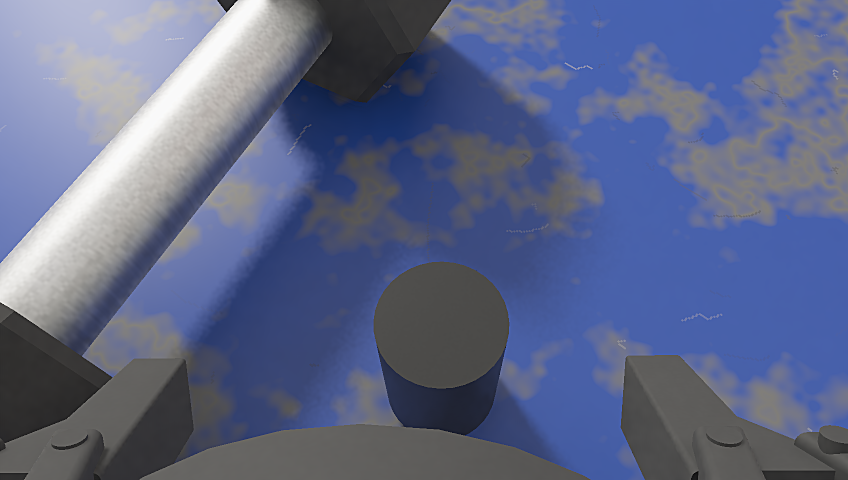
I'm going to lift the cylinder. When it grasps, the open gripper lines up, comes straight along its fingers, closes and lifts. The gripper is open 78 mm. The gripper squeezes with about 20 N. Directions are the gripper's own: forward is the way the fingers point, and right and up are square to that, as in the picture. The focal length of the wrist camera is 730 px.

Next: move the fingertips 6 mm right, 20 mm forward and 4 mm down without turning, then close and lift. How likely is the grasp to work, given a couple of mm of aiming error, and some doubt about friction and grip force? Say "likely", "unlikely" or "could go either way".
likely
